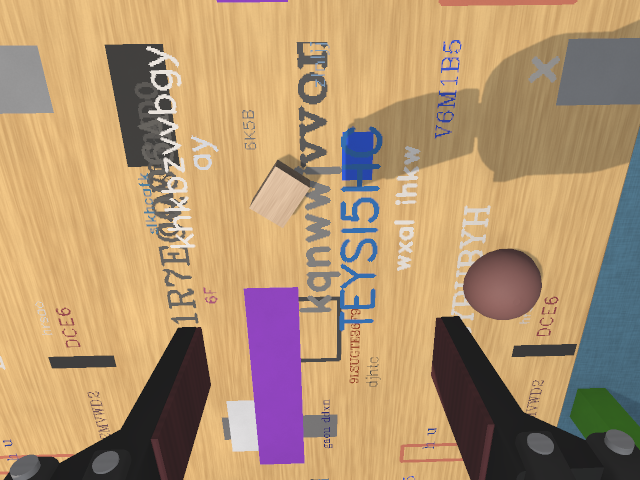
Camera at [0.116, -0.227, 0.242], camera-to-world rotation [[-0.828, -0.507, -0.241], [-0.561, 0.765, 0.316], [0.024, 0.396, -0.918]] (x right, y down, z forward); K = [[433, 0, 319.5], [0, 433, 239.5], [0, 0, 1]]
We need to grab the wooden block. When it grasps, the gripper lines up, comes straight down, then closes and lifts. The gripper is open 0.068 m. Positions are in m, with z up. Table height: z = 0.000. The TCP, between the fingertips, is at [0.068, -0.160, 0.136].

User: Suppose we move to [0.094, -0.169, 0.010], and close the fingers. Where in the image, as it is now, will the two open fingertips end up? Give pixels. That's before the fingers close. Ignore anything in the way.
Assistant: [223, 175] and [347, 170]

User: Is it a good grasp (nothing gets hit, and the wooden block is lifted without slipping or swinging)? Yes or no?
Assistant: Yes

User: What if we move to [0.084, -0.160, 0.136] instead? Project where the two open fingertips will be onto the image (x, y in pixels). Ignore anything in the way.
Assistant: [158, 332] and [391, 322]

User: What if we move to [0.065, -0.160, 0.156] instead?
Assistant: [201, 410] and [462, 399]

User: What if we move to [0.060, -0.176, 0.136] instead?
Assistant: [256, 329] and [489, 319]

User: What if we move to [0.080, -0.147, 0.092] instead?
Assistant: [188, 293] and [359, 286]
